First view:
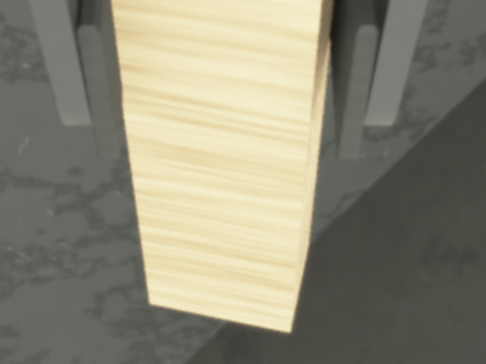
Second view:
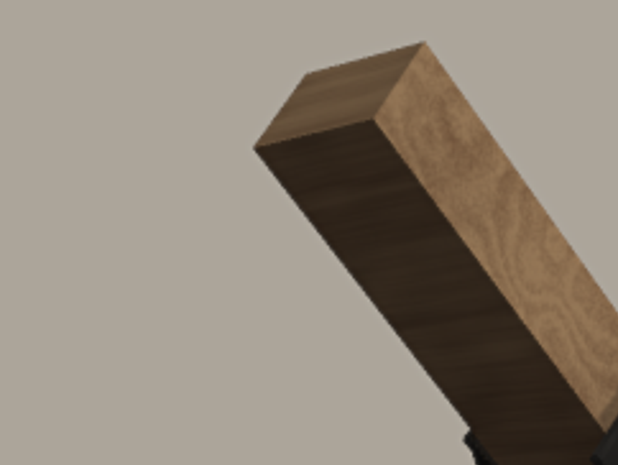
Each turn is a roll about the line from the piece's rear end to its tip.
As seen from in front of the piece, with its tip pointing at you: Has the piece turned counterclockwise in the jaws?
Yes
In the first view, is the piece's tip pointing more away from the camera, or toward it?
Away
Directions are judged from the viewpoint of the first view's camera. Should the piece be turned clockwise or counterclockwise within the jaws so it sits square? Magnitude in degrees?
Counterclockwise, 13°
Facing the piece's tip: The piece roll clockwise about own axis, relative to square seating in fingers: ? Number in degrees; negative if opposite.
-13
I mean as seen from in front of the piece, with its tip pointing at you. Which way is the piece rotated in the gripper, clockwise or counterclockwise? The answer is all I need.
Counterclockwise
